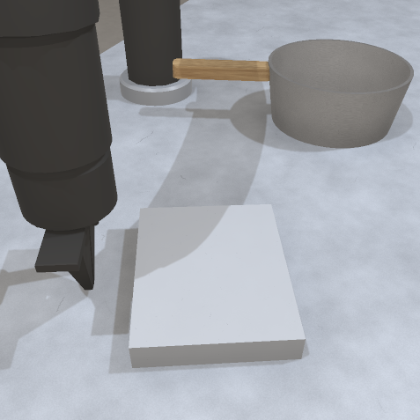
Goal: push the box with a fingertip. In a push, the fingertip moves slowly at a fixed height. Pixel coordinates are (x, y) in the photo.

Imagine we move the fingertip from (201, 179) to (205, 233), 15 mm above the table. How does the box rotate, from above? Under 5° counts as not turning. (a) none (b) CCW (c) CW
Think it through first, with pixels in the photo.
In the photo, it goes mostly down.
The center of mass is at (211, 274). Projected to the push's height, it's at (211, 269).
The push's line passes through the center of mass.
Pushing down, through the center of mass, slides it with almost no turn.
Answer: a
